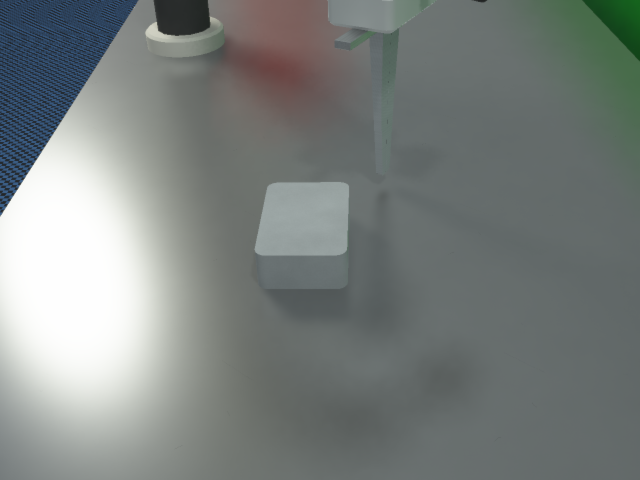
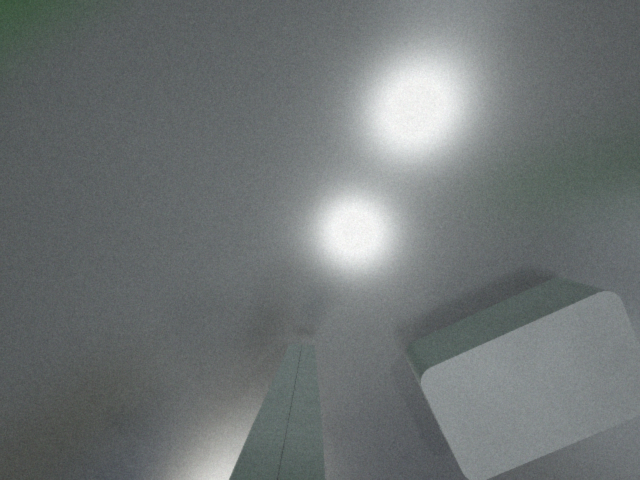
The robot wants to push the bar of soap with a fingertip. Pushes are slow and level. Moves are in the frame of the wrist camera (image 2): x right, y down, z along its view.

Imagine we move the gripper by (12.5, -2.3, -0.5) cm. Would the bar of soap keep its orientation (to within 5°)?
No.

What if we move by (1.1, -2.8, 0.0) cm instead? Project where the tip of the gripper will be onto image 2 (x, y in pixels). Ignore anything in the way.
(323, 292)

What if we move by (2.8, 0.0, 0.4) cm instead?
(358, 345)

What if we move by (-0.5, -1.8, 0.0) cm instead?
(291, 311)

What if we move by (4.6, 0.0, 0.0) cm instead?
(394, 348)

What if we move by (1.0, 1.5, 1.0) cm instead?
(322, 369)

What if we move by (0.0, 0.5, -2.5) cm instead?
(298, 381)

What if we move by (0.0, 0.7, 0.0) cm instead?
(302, 362)
